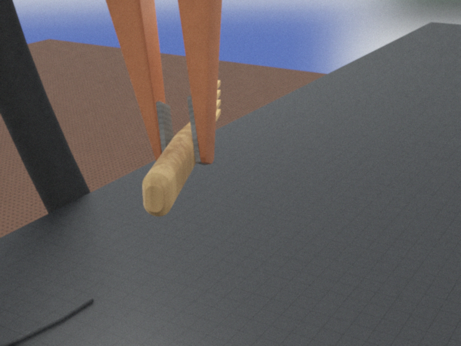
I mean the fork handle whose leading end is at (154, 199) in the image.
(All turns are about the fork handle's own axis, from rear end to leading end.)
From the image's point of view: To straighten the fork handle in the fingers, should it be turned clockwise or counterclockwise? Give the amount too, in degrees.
counterclockwise, 12°
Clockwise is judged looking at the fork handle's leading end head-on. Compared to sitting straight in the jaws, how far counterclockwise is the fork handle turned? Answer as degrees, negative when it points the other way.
-12
